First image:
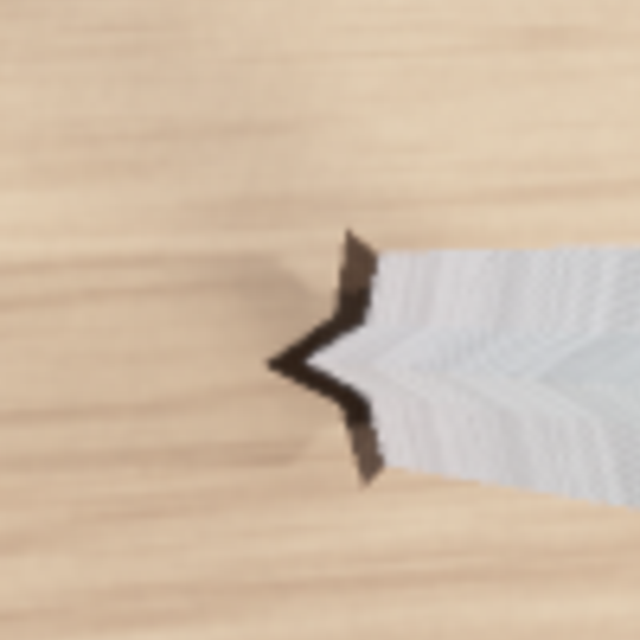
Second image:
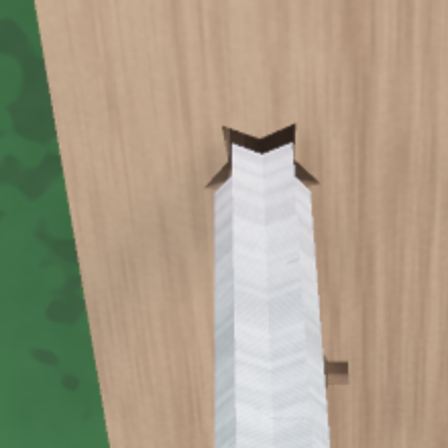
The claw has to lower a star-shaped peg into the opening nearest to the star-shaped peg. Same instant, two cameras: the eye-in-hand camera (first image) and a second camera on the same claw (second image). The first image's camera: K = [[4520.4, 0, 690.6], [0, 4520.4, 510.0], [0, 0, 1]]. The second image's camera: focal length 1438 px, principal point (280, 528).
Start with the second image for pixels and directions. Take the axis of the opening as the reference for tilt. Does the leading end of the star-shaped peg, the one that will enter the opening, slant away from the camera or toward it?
toward
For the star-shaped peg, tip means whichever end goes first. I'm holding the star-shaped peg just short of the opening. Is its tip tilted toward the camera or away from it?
Toward the camera.
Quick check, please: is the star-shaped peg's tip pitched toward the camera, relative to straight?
Yes
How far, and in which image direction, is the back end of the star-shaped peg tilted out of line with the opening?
2° to the right
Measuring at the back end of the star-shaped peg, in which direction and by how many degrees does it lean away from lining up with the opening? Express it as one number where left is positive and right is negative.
-2°
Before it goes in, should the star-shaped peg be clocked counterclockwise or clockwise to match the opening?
counterclockwise
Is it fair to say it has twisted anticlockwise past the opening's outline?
No
